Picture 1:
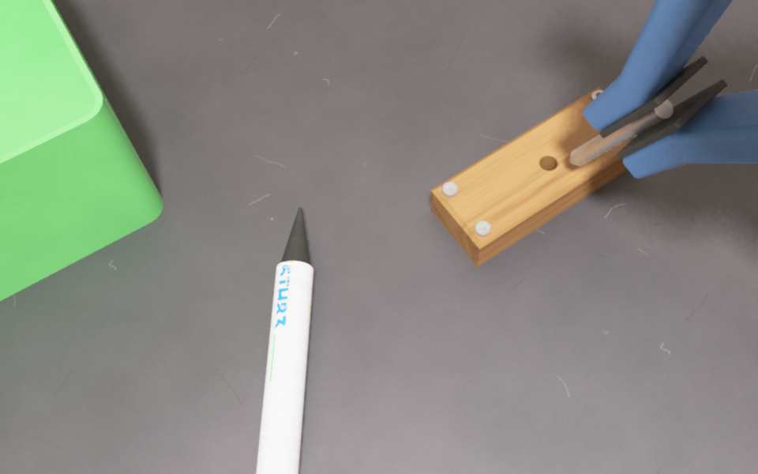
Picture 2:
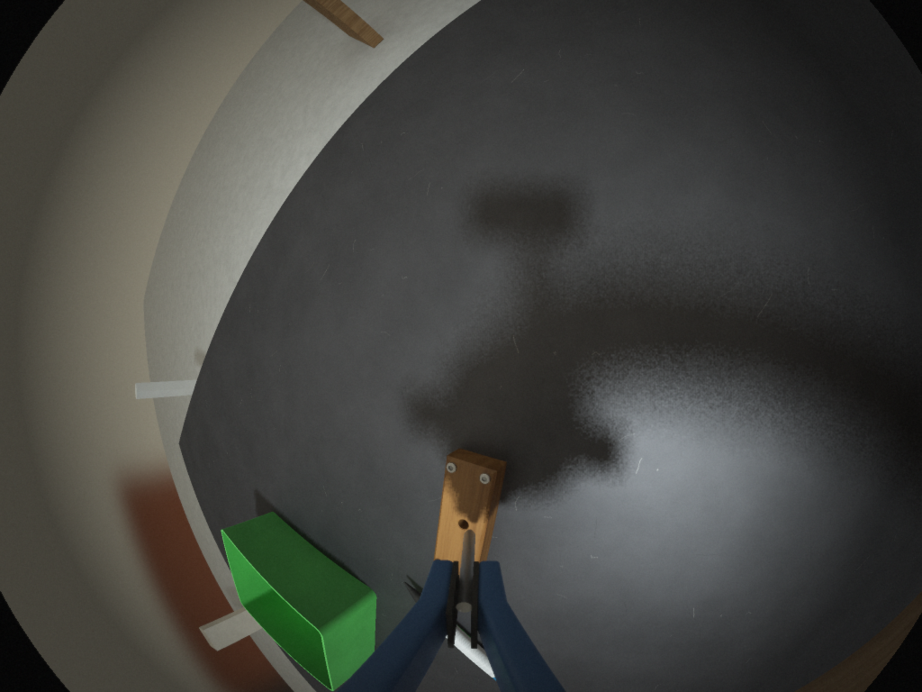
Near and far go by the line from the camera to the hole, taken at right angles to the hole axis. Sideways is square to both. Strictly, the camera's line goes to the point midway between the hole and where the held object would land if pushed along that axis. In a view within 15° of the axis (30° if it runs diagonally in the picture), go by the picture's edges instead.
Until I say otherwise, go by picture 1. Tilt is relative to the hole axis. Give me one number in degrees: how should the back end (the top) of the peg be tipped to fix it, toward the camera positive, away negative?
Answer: -12°
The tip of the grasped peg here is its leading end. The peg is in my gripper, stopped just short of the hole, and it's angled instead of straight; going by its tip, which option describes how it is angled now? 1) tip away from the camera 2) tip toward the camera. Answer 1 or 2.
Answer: 1
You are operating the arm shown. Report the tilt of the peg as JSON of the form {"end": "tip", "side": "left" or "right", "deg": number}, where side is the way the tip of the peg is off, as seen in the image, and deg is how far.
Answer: {"end": "tip", "side": "left", "deg": 20}
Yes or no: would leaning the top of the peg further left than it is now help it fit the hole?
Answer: yes
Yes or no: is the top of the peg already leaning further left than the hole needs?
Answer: no
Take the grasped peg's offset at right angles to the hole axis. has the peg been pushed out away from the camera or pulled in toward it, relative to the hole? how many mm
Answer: pulled in toward the camera, 2.4 mm
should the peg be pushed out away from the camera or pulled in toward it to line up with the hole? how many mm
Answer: pushed out away from the camera, 2.4 mm
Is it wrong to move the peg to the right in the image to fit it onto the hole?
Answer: Yes
